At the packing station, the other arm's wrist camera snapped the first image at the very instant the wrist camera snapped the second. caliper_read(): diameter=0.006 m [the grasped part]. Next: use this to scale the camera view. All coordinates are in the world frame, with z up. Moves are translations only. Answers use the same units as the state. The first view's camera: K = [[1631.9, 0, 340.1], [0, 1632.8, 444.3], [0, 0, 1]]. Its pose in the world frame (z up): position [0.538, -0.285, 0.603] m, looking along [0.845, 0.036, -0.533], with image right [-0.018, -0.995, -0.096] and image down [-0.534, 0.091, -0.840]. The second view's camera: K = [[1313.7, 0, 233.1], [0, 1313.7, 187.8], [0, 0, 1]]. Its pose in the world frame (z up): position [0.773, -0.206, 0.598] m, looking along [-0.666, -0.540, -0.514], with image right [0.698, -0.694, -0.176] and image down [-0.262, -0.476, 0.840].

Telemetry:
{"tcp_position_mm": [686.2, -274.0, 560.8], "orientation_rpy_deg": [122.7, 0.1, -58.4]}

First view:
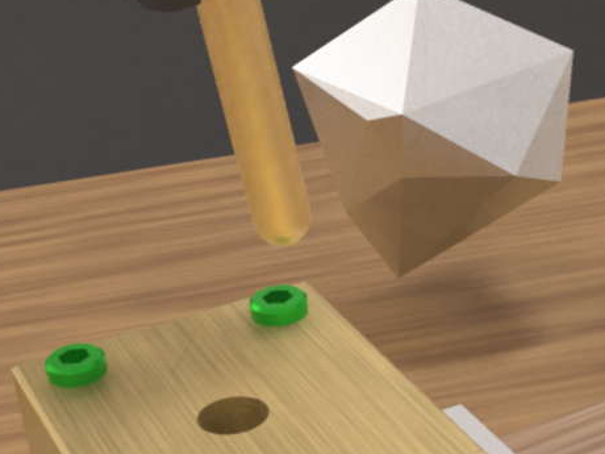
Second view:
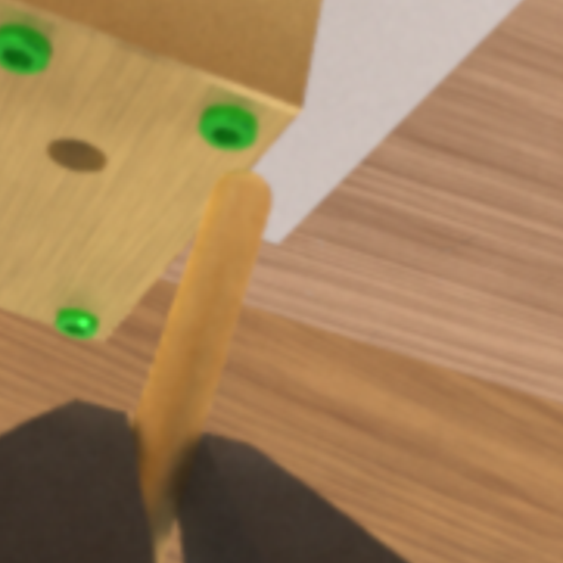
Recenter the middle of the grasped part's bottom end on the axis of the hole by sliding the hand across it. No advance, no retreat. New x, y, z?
[663.8, -268.3, 560.8]
